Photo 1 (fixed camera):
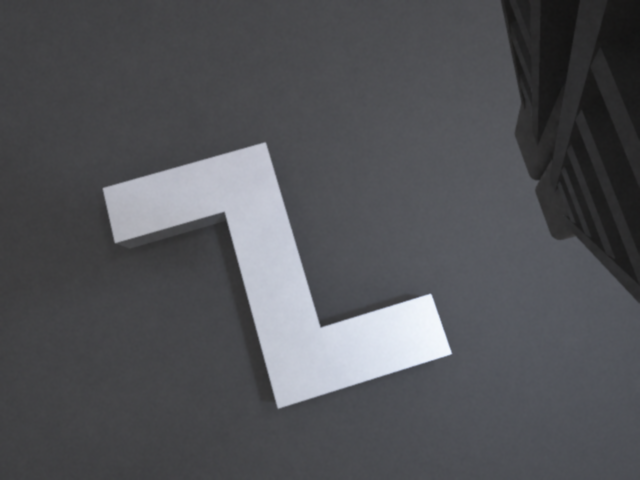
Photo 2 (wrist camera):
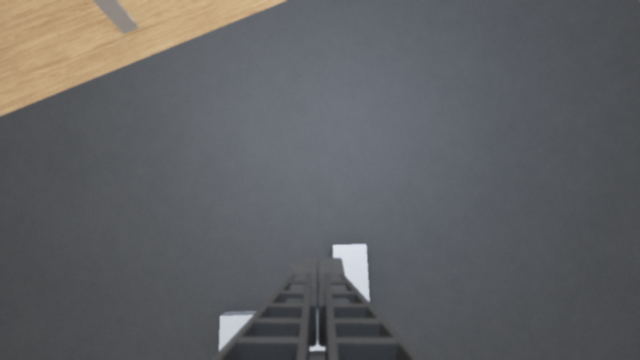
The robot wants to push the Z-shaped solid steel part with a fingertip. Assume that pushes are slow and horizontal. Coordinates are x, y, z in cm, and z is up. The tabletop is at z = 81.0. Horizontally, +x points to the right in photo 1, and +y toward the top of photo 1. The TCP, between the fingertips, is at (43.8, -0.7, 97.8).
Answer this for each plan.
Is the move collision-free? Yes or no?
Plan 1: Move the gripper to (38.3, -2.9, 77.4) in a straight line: No
